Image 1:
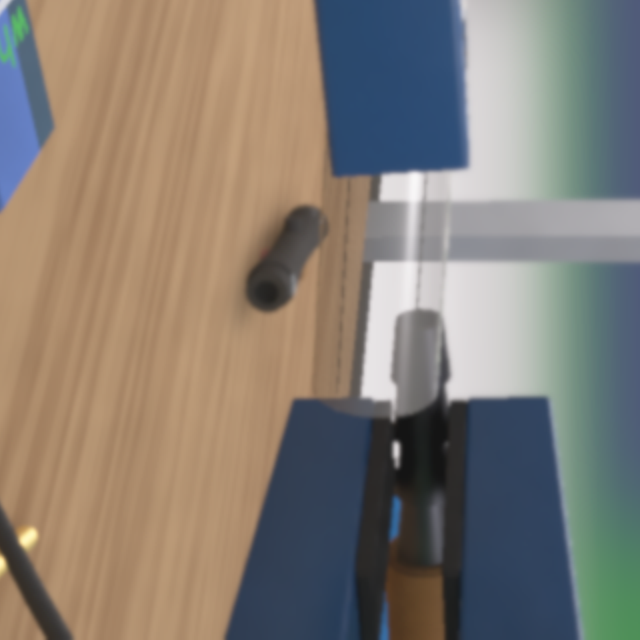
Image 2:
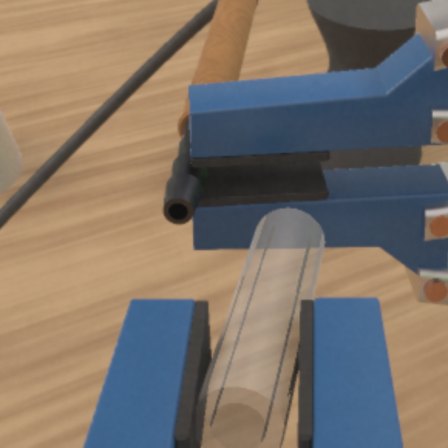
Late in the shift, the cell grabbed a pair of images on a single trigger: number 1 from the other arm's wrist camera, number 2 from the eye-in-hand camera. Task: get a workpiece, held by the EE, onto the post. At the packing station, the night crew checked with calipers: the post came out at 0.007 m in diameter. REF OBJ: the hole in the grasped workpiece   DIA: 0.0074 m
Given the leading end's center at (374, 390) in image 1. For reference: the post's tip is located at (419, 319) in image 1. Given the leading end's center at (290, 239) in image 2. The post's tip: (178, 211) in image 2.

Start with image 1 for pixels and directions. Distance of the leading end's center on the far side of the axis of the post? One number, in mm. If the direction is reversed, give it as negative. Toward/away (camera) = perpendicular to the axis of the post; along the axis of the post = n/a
-19.4
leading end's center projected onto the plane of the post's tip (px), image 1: (375, 411)
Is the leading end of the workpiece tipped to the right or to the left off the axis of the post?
left
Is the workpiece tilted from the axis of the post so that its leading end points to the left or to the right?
left
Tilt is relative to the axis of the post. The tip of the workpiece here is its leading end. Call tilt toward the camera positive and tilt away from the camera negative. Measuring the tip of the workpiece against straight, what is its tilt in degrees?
+4°
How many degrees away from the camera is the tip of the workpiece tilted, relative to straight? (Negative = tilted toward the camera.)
-4°
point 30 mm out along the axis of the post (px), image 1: (411, 61)
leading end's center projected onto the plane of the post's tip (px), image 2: (290, 231)
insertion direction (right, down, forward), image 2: [0.04, -0.36, 0.93]
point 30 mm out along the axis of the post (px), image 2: (146, 324)
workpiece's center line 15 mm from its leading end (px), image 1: (383, 243)
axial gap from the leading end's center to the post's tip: 2.3 mm
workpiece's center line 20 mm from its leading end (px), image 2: (272, 303)
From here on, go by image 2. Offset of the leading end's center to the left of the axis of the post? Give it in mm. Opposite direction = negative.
-20.0
